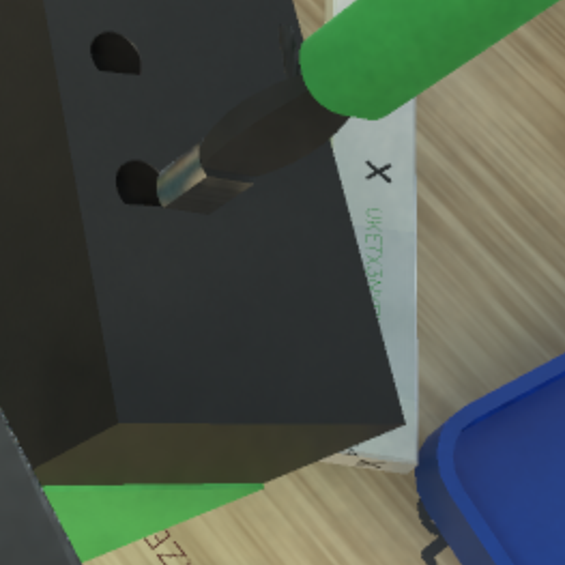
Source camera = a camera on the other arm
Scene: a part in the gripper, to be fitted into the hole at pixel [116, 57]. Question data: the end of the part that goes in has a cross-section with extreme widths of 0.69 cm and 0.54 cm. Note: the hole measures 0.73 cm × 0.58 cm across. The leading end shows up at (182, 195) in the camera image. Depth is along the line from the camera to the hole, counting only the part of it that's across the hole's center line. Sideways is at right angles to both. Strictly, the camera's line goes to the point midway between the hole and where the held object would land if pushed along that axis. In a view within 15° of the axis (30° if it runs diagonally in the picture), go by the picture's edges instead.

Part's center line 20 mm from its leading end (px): (296, 113)
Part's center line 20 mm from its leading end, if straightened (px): (295, 113)
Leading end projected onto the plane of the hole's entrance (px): (97, 257)
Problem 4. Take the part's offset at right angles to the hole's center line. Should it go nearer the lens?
No
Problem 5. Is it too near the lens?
Yes
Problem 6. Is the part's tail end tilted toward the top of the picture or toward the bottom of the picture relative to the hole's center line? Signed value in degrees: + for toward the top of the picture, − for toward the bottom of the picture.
-0.2
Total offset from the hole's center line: 28.7 mm
